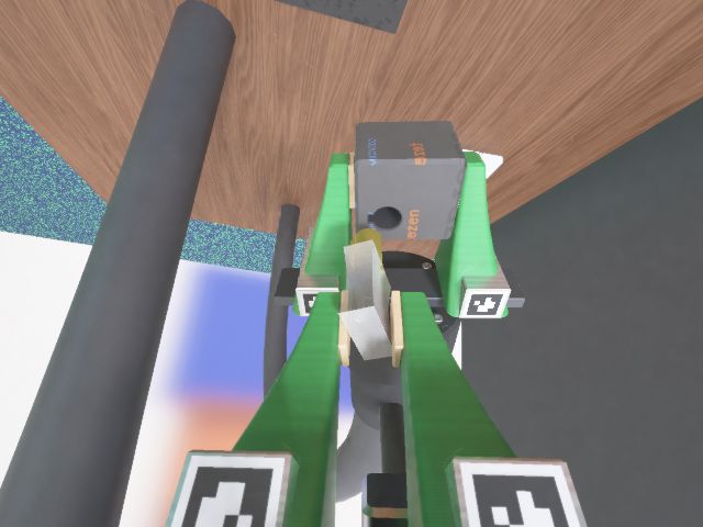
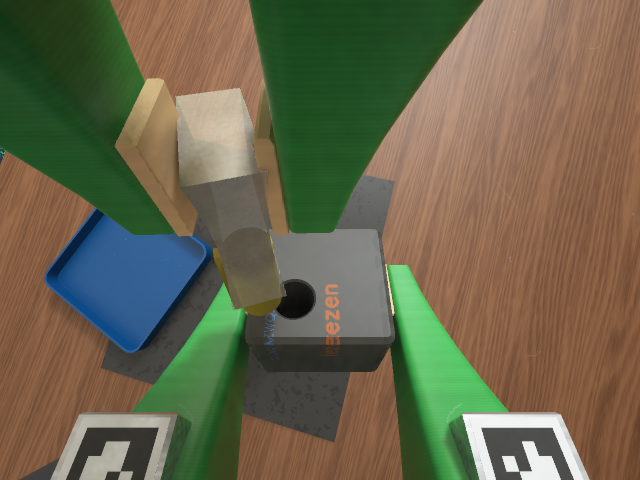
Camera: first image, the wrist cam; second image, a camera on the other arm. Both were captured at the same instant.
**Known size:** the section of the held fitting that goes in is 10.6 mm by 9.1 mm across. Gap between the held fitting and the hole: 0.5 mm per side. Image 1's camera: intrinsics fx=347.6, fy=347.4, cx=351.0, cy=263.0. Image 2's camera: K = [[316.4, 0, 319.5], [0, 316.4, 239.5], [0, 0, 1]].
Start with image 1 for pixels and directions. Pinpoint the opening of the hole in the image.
[386, 219]
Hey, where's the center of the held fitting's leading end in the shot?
[368, 238]
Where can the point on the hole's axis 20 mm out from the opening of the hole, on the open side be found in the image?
[389, 259]
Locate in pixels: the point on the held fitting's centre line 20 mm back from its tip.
[368, 277]
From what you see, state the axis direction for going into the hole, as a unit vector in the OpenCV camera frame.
[0.03, -0.72, 0.69]
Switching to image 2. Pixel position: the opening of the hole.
[293, 298]
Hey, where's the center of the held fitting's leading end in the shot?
[261, 298]
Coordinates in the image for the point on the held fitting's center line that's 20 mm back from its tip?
[246, 241]
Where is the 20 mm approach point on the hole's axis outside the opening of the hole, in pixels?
[287, 255]
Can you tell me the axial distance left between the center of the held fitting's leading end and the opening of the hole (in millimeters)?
6.8
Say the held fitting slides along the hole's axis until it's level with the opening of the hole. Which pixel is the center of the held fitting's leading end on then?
[265, 310]
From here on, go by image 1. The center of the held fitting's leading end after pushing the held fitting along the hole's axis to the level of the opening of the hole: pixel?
[368, 225]
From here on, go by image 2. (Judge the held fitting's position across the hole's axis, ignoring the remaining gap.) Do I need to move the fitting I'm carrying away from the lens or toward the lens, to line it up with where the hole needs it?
I need to move it away from the lens.
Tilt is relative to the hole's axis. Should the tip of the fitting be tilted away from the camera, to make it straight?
Yes
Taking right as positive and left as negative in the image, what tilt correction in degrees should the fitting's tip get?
2°
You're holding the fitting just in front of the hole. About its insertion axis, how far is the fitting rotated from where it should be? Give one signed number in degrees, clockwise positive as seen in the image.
-18°
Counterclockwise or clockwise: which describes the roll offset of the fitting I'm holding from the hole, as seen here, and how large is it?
Counterclockwise, 18°.
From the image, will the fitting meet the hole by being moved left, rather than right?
No
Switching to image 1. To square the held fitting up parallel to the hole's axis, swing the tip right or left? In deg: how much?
0°
